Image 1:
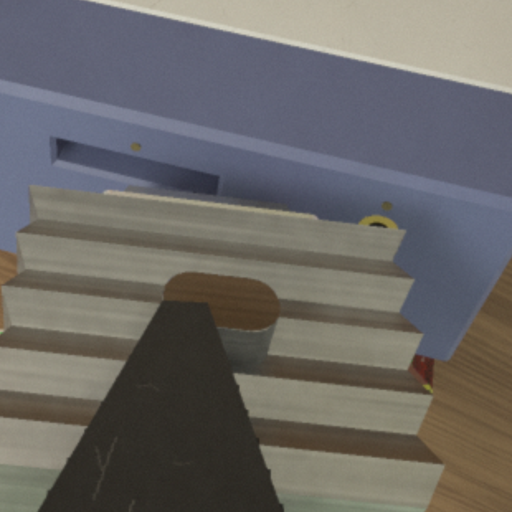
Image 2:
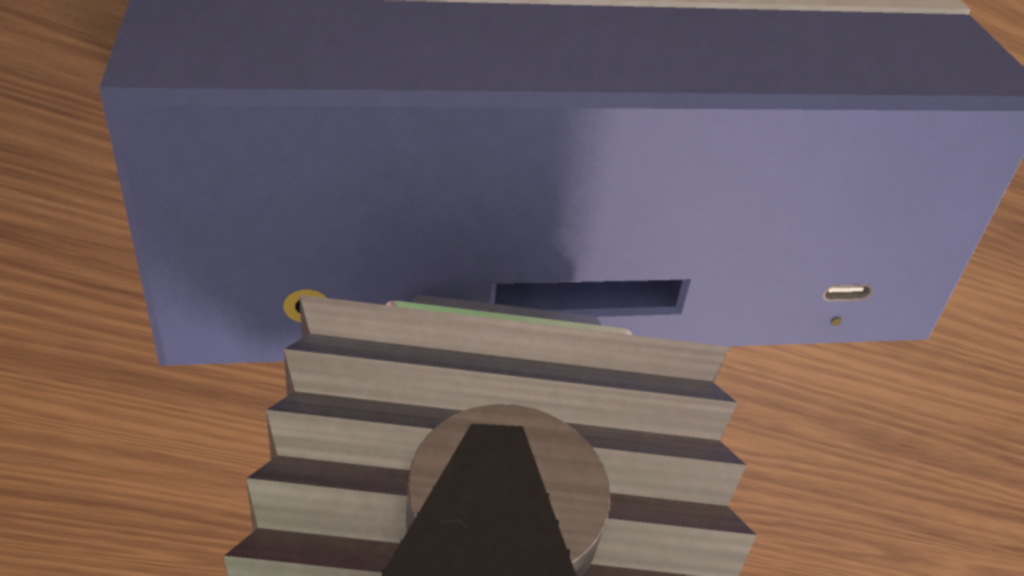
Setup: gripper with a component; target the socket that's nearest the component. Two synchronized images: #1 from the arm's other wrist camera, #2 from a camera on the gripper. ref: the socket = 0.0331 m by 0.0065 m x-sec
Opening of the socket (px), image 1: (135, 171)
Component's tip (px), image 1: (206, 203)
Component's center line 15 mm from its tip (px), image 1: (202, 263)
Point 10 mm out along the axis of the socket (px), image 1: (120, 208)
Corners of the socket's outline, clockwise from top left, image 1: (54, 140), (218, 179), (215, 201), (55, 163)
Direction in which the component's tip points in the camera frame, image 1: [0.05, -0.70, 0.71]
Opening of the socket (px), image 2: (589, 299)
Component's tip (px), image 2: (505, 315)
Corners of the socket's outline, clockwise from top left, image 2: (497, 287), (684, 283), (677, 310), (494, 315)
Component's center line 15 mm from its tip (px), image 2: (500, 383)
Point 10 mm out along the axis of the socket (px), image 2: (601, 339)
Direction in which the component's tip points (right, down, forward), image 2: [0.05, -0.70, 0.71]
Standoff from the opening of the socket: 3.6 mm
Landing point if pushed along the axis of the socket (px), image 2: (502, 300)
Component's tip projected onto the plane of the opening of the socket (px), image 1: (210, 189)
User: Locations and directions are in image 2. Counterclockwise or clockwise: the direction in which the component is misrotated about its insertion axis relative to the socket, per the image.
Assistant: clockwise
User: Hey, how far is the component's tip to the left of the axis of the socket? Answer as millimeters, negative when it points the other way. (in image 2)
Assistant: 14.7
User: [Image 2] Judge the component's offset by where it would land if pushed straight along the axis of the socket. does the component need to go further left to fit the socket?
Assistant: no
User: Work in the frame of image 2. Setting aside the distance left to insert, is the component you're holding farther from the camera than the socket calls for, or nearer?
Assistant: Nearer
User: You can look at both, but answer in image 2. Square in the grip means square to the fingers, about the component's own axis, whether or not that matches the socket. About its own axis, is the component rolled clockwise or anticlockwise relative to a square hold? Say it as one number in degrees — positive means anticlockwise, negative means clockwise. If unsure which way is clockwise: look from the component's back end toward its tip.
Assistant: -6
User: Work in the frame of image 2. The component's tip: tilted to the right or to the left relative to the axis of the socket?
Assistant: Right
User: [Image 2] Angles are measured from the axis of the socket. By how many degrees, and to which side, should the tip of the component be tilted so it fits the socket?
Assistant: 11° to the left
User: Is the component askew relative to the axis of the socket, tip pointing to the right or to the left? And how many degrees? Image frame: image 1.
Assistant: 10° left
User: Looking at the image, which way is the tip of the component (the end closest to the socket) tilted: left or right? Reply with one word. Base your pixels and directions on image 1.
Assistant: left
